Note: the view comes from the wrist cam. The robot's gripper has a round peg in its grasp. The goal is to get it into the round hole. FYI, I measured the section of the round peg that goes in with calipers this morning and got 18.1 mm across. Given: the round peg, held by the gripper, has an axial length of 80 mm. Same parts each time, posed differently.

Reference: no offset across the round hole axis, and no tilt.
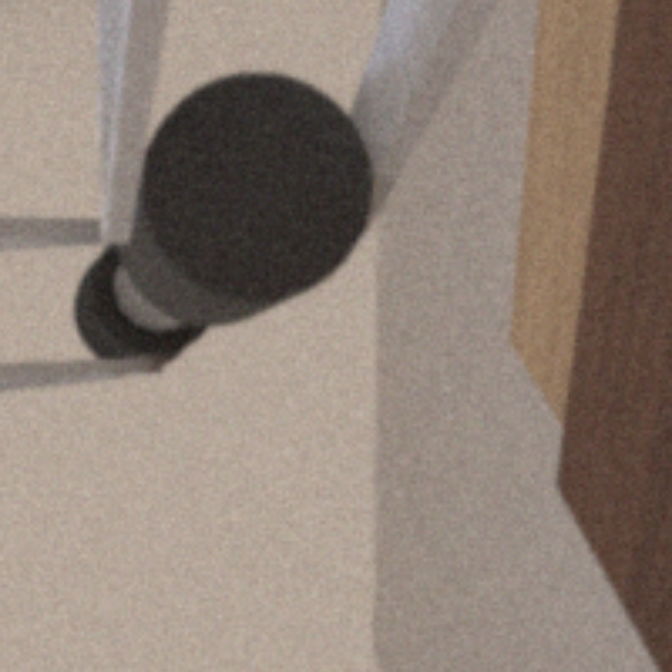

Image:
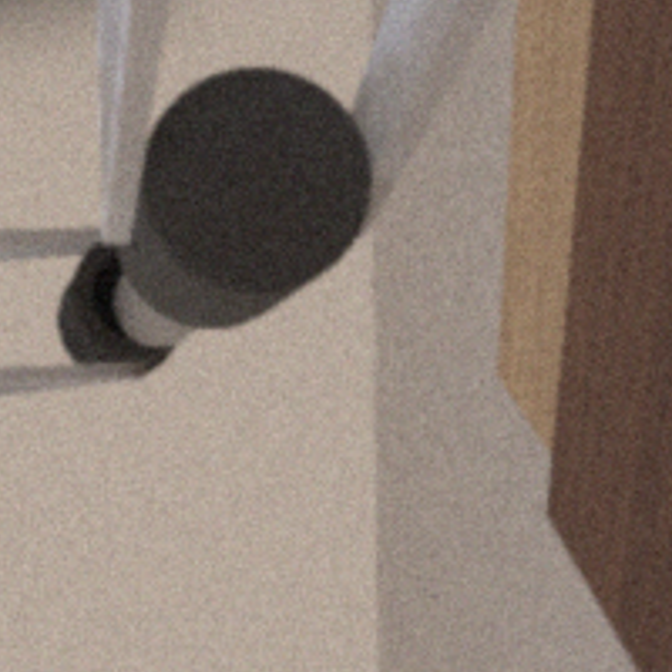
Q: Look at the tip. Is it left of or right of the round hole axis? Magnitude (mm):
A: 3.8 mm right

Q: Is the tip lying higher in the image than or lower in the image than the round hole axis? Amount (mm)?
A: 3.6 mm lower

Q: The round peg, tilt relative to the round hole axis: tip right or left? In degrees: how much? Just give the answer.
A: 0°

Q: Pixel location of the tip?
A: (159, 302)

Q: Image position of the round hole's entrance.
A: (135, 293)

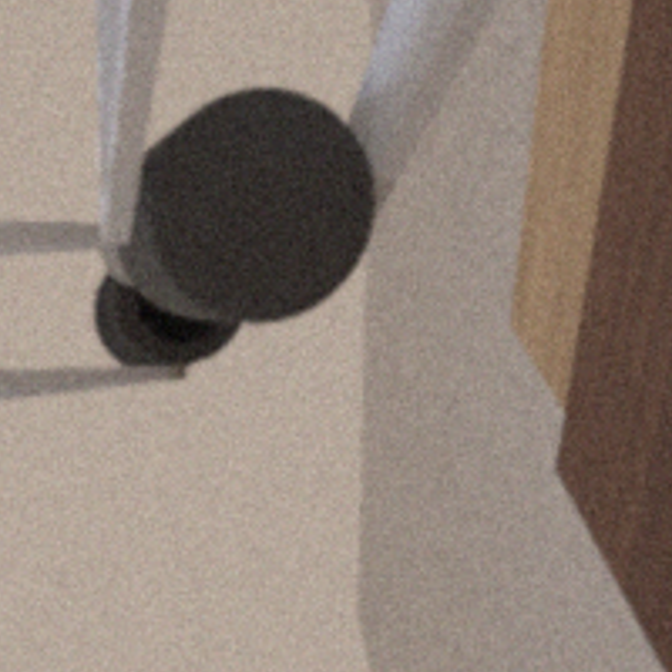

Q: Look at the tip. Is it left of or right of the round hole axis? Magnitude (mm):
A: 8.5 mm left

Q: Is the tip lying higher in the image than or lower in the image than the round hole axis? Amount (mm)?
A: 10.7 mm higher

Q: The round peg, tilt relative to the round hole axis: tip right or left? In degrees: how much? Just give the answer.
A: 2° left

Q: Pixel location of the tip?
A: (143, 242)

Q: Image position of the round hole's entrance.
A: (182, 297)

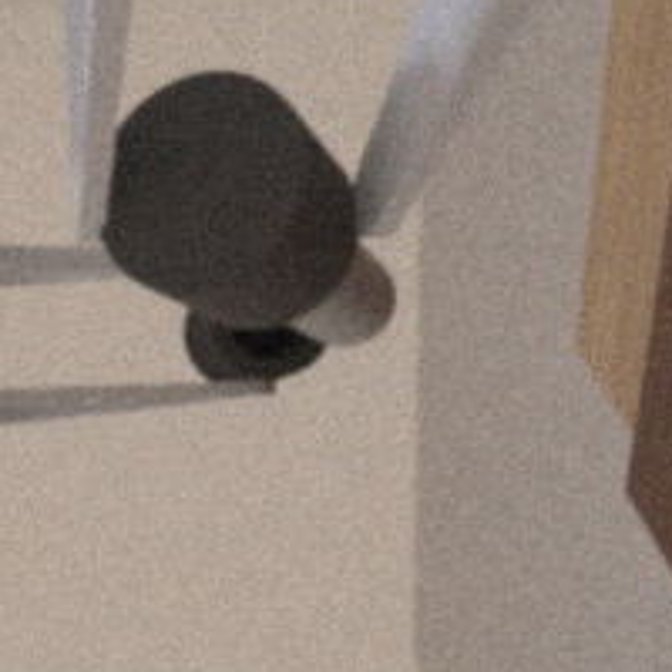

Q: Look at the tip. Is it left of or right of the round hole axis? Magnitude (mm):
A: 7.5 mm right

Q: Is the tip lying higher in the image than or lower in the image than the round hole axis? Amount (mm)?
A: 0.1 mm higher

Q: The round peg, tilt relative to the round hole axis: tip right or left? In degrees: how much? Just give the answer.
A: 29° right

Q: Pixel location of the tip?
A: (346, 300)

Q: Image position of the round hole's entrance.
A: (273, 317)

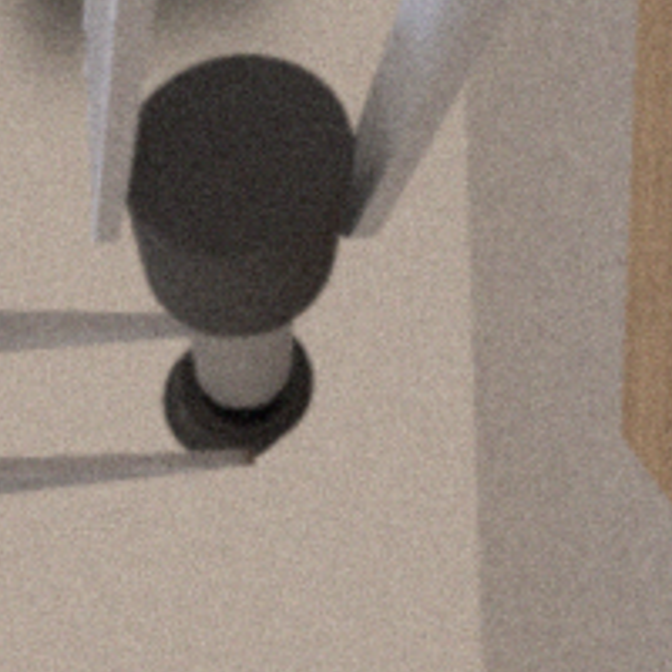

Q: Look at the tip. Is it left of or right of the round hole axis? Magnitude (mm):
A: 1.9 mm left

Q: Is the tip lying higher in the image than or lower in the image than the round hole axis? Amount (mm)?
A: 2.4 mm higher

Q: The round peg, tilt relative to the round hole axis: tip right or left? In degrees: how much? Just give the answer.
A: 9° right

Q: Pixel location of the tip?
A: (242, 363)

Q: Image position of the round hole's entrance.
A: (246, 380)

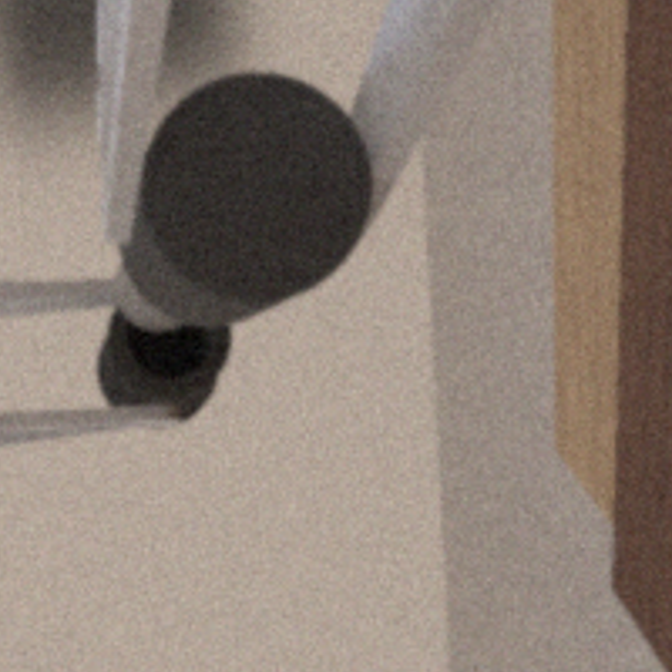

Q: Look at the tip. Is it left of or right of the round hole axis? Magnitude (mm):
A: 5.4 mm left

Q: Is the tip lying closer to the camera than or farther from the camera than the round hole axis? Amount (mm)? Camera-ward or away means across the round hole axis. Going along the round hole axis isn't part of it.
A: 4.5 mm farther

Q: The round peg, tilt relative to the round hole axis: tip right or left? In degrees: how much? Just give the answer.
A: 6° left

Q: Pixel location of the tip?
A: (159, 285)

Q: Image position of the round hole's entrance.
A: (169, 336)
